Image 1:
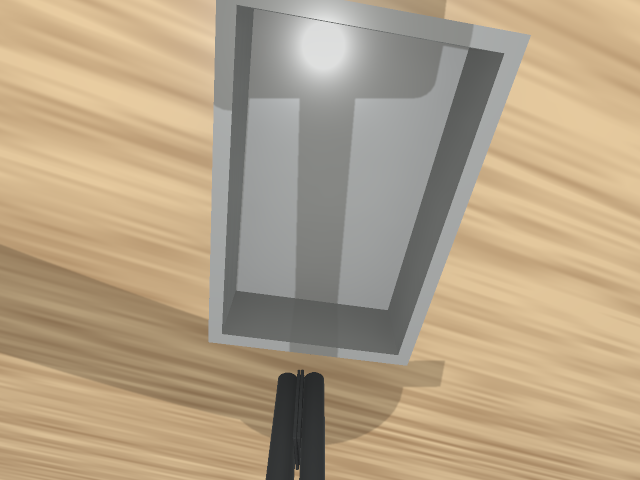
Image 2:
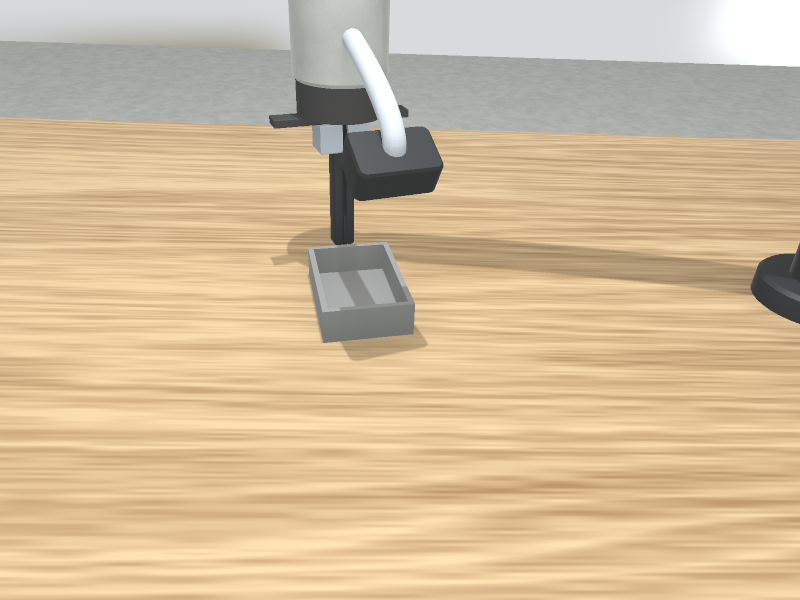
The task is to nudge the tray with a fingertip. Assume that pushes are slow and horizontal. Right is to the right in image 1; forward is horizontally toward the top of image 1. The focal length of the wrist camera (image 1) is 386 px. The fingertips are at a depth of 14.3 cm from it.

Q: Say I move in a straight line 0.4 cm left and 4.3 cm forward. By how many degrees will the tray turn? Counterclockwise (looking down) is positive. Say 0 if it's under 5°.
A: -6
